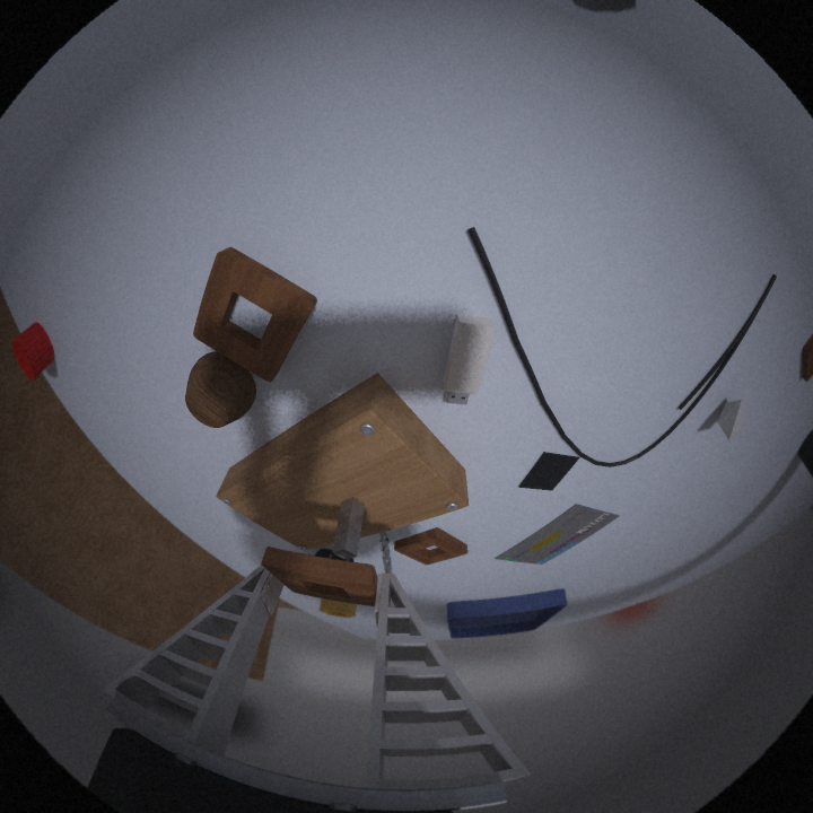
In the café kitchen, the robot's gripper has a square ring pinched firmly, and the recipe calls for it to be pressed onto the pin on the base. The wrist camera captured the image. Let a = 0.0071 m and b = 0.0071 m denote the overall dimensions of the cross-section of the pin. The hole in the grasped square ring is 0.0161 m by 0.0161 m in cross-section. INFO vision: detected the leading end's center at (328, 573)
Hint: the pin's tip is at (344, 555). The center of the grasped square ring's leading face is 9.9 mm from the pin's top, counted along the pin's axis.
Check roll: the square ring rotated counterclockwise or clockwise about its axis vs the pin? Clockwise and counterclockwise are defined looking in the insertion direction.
Clockwise

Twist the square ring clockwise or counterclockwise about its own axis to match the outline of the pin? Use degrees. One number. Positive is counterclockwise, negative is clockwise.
+36

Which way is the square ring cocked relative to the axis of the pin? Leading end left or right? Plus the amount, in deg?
2° right

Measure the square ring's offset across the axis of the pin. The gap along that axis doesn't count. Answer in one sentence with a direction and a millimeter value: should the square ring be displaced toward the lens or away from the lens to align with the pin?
It should be displaced 4 mm away from the lens.

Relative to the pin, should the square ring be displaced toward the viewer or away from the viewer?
Away from the viewer

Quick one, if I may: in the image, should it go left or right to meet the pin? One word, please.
right

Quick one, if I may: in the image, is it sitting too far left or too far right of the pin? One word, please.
left

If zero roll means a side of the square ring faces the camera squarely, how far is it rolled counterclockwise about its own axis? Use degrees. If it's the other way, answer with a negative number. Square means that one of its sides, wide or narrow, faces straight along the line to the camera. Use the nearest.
+16

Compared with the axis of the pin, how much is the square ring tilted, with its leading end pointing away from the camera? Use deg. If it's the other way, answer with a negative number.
-2

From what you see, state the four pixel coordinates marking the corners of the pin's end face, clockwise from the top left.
(334, 554), (344, 552), (354, 557), (344, 559)

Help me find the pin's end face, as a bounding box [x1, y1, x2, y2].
[334, 552, 354, 559]

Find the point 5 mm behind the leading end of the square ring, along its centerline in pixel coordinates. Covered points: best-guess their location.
(326, 585)

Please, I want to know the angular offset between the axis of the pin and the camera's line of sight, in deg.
69

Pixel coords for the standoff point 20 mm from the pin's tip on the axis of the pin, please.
(336, 603)

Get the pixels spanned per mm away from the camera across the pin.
0.9

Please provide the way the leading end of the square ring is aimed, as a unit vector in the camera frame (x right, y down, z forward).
[0.09, -0.66, 0.74]

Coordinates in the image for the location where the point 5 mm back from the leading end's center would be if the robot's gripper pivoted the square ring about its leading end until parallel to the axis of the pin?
(326, 585)

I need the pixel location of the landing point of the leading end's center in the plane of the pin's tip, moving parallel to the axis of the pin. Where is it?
(333, 550)

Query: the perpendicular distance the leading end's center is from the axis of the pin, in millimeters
6
